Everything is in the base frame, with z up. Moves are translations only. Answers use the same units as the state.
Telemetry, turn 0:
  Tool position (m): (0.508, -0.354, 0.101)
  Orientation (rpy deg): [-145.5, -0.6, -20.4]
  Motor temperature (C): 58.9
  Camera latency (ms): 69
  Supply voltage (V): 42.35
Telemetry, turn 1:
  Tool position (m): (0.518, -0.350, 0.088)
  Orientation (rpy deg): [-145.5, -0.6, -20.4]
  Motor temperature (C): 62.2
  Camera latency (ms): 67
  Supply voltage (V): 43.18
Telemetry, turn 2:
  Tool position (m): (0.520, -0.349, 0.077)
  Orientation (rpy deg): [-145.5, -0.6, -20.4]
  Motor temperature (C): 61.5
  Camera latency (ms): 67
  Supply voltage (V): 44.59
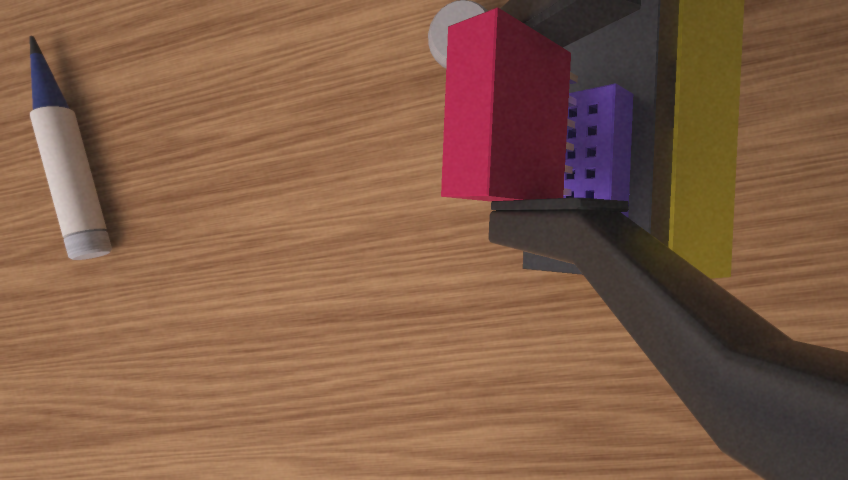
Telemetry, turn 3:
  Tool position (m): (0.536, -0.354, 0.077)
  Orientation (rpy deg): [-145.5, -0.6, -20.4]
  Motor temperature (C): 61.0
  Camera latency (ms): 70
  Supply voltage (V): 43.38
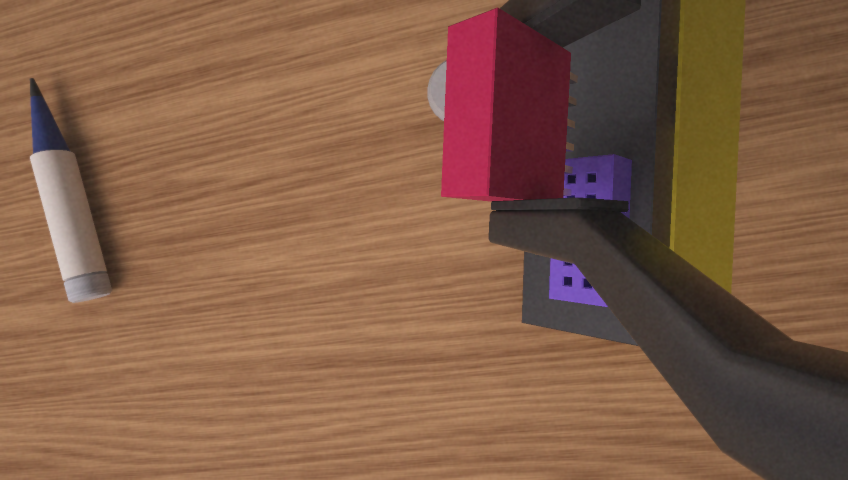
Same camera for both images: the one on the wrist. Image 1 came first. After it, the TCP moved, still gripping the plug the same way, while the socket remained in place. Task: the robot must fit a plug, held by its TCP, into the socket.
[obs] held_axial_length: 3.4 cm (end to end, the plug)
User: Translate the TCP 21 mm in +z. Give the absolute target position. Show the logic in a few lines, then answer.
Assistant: Now at (0.536, -0.354, 0.077)
Move by (0.000, 0.000, 0.021)
x: 0.536 + 0.000 = 0.536
y: -0.354 + 0.000 = -0.354
z: 0.077 + 0.021 = 0.098
Answer: (0.536, -0.354, 0.098)
